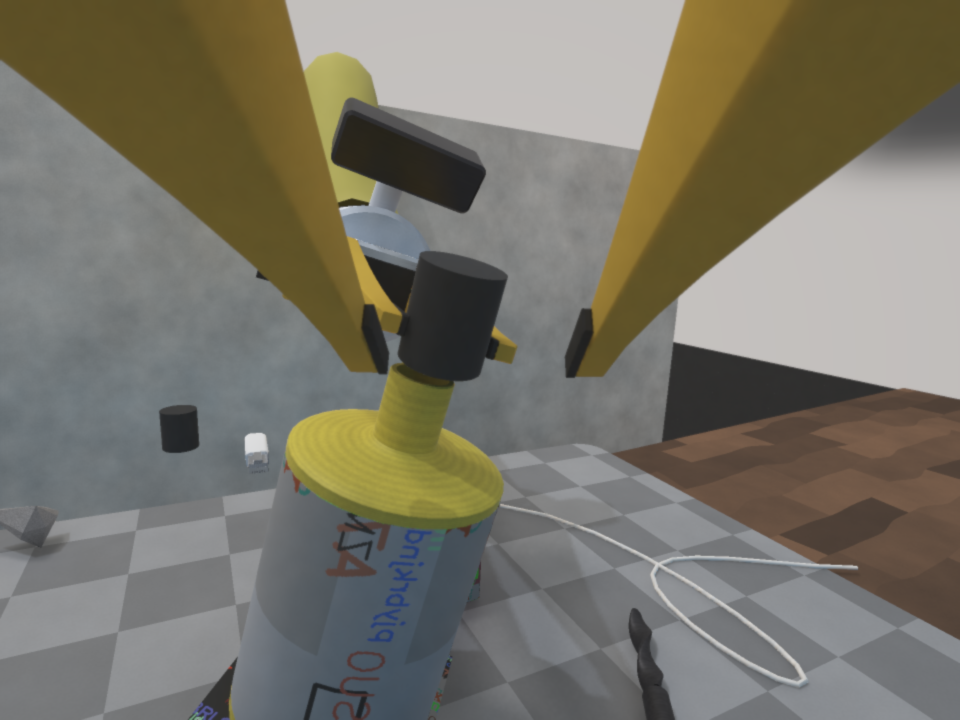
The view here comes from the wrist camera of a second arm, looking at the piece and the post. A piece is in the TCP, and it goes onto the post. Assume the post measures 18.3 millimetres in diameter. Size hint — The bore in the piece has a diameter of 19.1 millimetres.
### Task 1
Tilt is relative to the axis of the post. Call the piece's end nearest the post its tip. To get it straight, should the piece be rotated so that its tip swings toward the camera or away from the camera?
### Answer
Toward the camera
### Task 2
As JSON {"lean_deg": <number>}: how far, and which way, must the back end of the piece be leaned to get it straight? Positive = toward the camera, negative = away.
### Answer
{"lean_deg": -6.4}
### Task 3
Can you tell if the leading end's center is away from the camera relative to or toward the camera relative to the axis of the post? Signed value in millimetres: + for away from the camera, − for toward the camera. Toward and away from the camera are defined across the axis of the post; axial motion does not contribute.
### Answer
1.1
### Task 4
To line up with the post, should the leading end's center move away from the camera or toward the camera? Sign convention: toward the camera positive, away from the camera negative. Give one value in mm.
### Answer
1.1
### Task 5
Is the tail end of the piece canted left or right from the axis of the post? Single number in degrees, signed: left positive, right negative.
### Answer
1.7
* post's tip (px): x=423, y=374
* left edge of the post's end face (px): x=390, y=365
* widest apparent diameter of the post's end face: 67 px
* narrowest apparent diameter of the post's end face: 19 px
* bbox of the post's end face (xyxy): [390, 362, 455, 387]
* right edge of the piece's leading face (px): x=480, y=372
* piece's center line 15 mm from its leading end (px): x=452, y=311
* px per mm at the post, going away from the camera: 1.0
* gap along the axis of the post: 4.3 mm
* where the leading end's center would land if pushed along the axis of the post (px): x=435, y=376
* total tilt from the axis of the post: 6.6°
